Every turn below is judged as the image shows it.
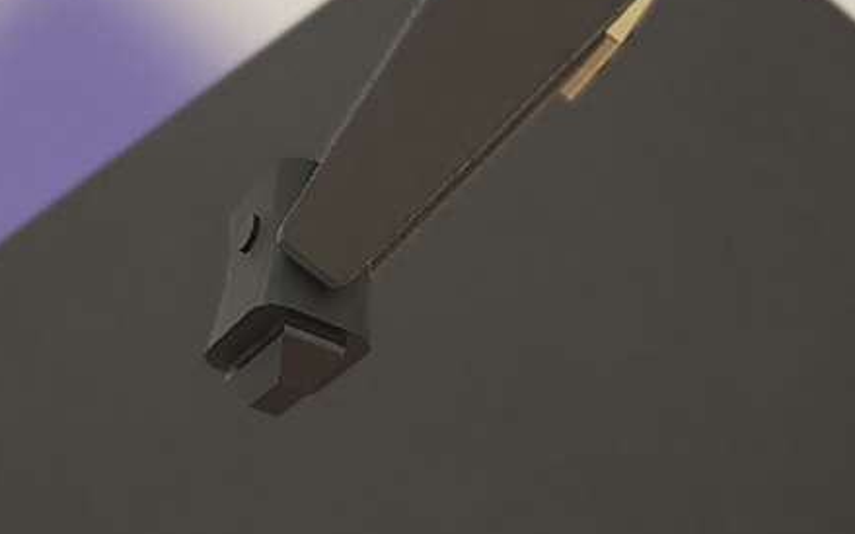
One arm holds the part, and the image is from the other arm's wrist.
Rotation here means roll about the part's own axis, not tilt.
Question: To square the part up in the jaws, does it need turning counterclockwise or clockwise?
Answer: counterclockwise
